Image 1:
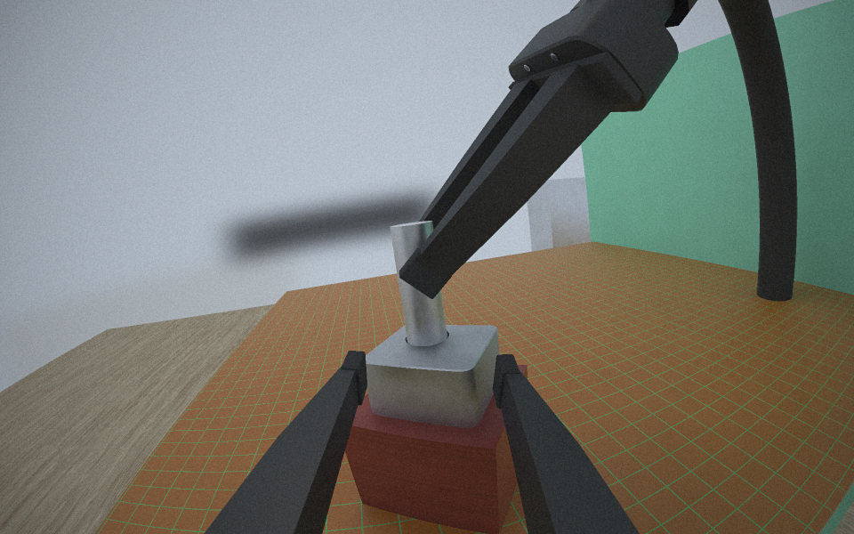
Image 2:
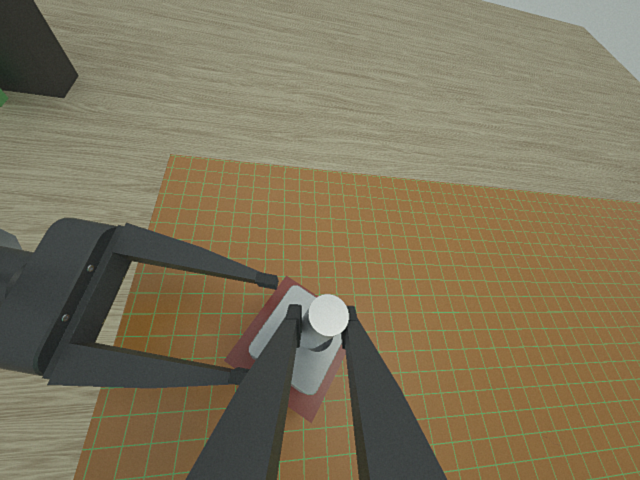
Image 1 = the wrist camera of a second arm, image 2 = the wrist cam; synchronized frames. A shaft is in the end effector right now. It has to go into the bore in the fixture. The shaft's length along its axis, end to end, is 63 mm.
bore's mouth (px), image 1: [427, 336]
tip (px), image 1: [427, 338]
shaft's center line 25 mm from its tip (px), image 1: [421, 294]
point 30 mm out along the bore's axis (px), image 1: [419, 285]
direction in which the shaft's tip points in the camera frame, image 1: [0.13, 0.98, 0.18]
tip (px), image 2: [310, 332]
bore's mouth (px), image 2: [317, 333]
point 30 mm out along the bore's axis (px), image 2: [325, 326]
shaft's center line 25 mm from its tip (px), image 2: [316, 326]
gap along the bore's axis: 1.2 mm
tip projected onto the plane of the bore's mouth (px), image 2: [309, 333]
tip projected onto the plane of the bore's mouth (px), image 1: [427, 340]
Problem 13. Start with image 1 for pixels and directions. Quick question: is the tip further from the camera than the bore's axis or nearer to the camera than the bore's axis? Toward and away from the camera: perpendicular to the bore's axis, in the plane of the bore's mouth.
nearer
